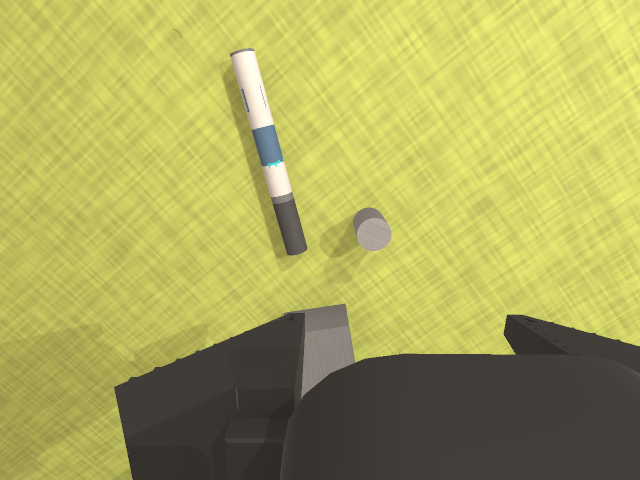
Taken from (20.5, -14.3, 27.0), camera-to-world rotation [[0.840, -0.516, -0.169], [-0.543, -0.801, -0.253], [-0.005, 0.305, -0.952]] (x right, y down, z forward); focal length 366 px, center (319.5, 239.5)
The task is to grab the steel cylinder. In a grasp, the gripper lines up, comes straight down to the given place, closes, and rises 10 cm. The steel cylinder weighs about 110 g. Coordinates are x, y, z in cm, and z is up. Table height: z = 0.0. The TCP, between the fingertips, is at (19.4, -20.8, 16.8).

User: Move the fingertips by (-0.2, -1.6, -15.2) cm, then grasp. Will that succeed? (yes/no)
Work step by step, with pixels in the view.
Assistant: Open fingertips: (324, 230) and (411, 231)
Their height above the table: 1.6 cm
Way in: clear.
The fingers overlap it by 1.6 cm from their tips.
Width at the pads: 2.3 cm
Once gripped, the pads press on it head-on.
Weight: about 110 g
Center of mass: (371, 228), 0.2 cm horizontally from the middle of where it's gripped
The pads can hold that.
Answer: yes

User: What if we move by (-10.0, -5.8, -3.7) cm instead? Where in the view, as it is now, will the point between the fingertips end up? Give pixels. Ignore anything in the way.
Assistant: (267, 467)

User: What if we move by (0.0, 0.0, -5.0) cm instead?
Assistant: (380, 265)

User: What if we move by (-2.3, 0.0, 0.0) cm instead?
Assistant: (343, 357)

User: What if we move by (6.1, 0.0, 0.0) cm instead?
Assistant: (592, 222)

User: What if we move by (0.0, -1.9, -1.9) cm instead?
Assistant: (418, 334)

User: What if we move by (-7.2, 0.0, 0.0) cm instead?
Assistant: (223, 422)

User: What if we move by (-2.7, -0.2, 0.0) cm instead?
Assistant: (336, 366)
